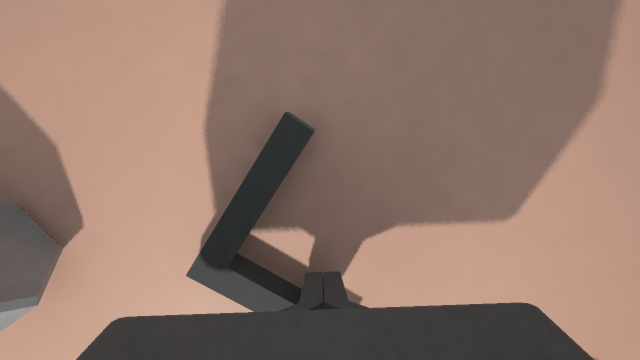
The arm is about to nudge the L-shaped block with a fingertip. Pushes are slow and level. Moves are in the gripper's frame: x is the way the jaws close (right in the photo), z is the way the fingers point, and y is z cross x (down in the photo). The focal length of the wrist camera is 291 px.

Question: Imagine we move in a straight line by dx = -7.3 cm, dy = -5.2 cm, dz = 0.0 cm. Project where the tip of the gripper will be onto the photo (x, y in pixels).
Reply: (162, 188)

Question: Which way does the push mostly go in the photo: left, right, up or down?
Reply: left

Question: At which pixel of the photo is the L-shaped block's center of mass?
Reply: (267, 251)

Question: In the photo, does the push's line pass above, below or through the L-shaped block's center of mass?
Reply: Through it

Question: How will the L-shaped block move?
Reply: It slides along with almost no turn.
